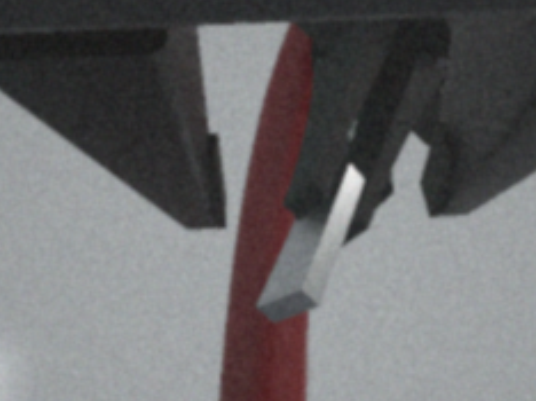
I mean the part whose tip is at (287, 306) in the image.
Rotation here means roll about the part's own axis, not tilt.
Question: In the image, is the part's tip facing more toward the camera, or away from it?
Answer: Toward
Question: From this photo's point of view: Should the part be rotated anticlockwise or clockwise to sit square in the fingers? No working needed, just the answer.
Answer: Anticlockwise
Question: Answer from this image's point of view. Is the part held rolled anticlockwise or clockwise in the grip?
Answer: Clockwise
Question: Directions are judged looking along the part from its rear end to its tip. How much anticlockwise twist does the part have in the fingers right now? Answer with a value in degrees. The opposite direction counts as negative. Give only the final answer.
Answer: 9
